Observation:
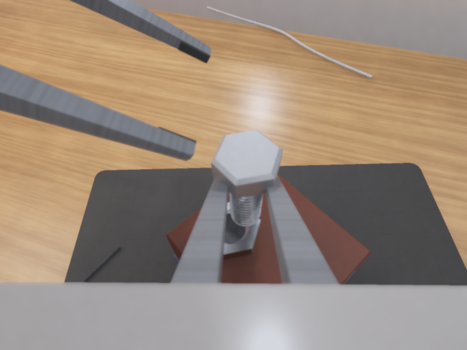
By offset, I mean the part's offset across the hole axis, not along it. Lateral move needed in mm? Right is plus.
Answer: -9.9 mm
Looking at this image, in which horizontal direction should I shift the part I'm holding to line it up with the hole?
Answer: To the left.
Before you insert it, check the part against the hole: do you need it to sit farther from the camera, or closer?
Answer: Closer
